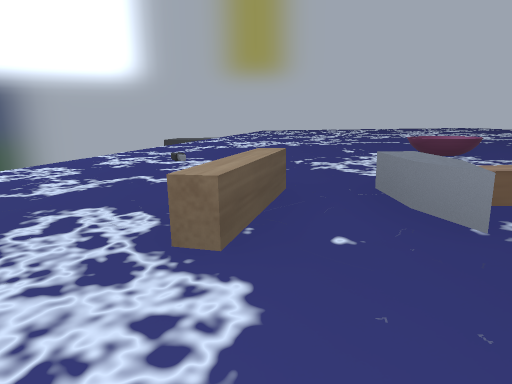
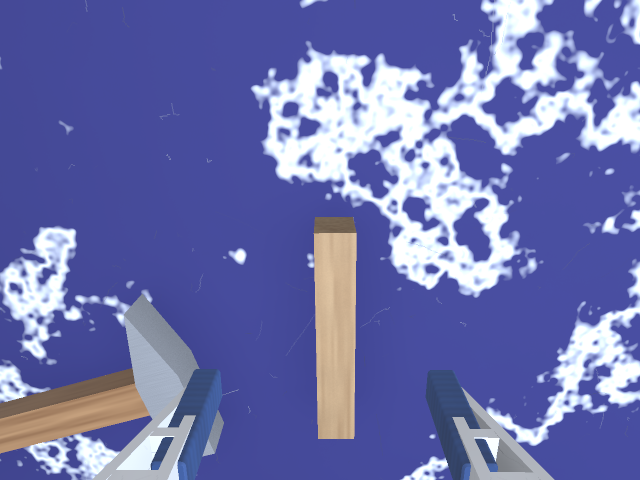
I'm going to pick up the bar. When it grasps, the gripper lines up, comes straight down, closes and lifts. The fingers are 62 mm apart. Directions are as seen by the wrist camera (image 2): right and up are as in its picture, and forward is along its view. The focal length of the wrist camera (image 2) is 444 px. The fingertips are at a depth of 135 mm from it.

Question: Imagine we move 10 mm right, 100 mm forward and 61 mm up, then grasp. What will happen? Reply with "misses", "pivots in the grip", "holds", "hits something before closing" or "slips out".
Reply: misses
